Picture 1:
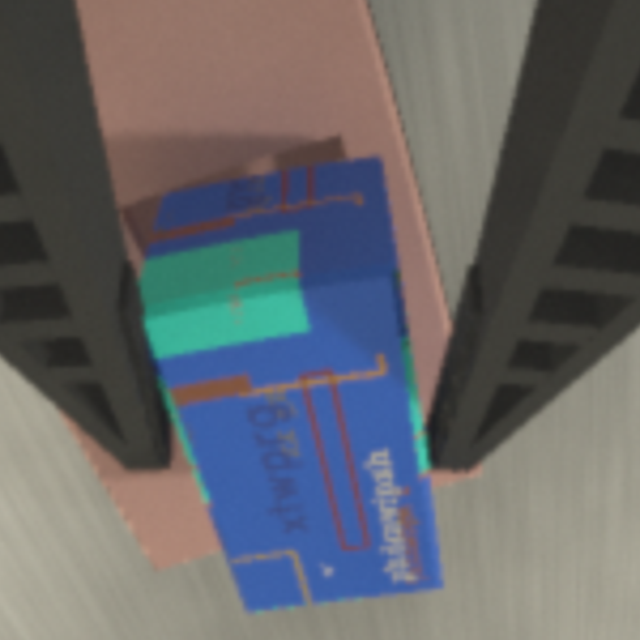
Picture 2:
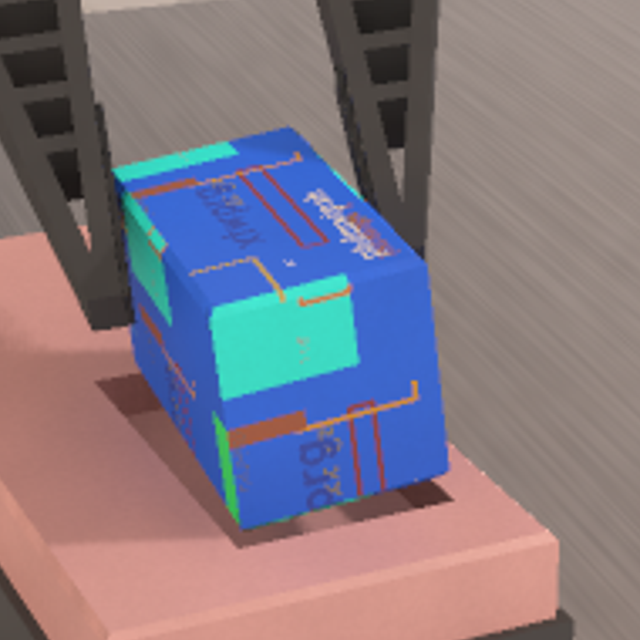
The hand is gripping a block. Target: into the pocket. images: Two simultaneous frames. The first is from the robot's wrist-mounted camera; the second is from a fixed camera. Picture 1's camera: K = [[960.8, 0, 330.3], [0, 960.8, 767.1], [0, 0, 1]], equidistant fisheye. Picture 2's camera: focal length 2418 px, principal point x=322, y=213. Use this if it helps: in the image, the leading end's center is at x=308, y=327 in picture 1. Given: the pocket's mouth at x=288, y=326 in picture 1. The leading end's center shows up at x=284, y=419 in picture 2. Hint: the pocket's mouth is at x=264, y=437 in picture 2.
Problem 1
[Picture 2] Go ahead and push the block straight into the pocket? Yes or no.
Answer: No. Swing the block's back end 6 degrees to the right and 3 degrees away from the viewer, pivoting on its leading end. Roll it 5 degrees anticlockwise, as seen from its back end. Shift the block 2 mm to the left and 1 mm toward the viewer. Then push it straight in.
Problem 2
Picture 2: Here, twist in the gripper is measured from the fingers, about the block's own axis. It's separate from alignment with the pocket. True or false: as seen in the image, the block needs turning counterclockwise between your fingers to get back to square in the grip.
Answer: False
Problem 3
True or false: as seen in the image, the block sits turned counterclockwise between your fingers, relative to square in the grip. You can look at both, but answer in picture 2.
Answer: True
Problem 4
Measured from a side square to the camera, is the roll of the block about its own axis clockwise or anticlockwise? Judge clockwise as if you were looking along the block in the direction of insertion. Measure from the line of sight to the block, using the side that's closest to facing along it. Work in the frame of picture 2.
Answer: Anticlockwise
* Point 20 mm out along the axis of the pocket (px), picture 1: x=307, y=418
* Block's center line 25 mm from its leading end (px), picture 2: x=257, y=225
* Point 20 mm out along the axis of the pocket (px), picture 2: x=262, y=278
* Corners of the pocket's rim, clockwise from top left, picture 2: x=93, y=381, x=287, y=344, x=454, y=500, x=237, y=549
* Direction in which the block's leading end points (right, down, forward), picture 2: [0.12, 0.91, 0.41]
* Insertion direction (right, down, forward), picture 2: [0.00, 0.93, 0.36]
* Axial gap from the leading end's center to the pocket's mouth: 2 mm
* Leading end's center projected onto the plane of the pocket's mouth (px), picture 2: x=284, y=433
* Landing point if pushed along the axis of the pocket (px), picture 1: x=307, y=320
